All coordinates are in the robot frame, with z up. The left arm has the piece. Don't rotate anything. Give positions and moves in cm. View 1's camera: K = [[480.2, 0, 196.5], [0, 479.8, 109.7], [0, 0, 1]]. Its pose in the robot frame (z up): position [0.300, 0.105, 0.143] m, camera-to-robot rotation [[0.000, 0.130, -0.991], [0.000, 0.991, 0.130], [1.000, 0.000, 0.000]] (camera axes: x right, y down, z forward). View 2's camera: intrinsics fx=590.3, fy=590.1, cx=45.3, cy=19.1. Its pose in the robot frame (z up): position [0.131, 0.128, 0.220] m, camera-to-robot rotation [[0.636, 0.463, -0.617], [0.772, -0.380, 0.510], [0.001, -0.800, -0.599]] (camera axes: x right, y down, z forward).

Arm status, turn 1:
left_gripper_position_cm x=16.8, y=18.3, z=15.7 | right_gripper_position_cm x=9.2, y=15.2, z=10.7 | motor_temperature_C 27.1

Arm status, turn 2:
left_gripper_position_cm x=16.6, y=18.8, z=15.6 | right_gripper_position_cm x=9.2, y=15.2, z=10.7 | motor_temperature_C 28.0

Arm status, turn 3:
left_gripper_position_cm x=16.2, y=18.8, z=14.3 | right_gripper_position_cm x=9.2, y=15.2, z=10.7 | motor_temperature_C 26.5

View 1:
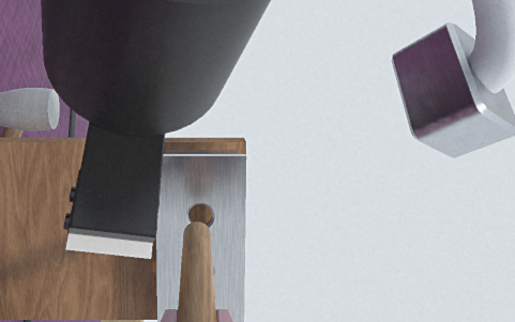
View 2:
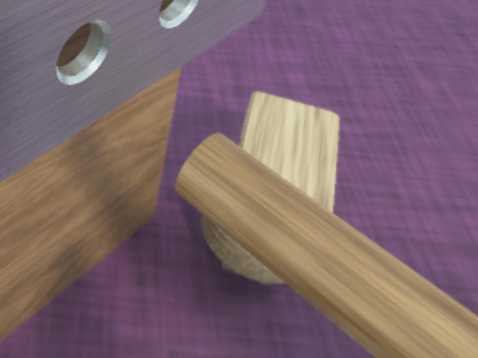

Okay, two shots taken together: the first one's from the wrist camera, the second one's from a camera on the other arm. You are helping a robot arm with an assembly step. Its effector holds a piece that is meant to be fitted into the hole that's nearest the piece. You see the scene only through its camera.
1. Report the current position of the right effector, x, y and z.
x=9.2, y=15.2, z=10.7
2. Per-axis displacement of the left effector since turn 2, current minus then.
x=-0.4, y=0.0, z=-1.3
